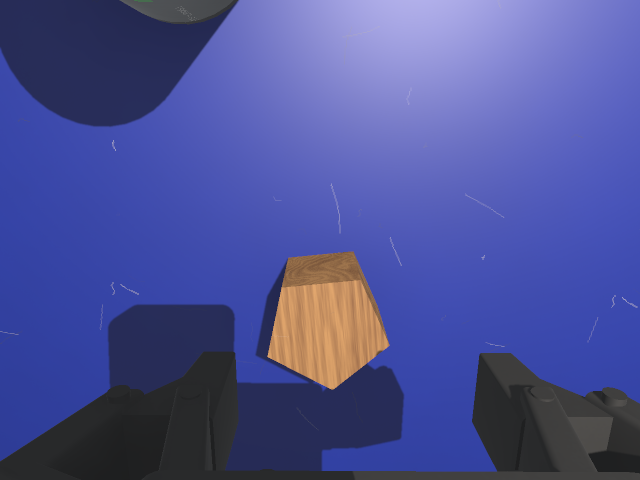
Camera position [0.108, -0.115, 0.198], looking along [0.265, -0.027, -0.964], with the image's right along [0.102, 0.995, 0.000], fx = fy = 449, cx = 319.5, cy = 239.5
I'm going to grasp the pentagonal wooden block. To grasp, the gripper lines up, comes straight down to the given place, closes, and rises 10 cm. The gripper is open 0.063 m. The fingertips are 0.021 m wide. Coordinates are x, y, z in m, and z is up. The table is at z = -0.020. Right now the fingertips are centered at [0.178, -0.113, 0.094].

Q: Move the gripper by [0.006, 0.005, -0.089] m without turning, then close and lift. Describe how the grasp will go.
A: A finger hits the pentagonal wooden block on the way in.

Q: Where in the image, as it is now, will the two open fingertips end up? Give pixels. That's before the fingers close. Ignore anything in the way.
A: [284, 284] and [421, 285]

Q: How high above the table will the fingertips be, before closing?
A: 0.025 m

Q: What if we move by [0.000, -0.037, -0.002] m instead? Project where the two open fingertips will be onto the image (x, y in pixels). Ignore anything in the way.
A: [100, 397] and [334, 398]

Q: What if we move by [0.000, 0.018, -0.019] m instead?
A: [307, 346] and [514, 347]

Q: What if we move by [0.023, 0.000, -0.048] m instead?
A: [268, 367] and [433, 368]

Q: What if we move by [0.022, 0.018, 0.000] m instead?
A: [314, 450] and [542, 451]
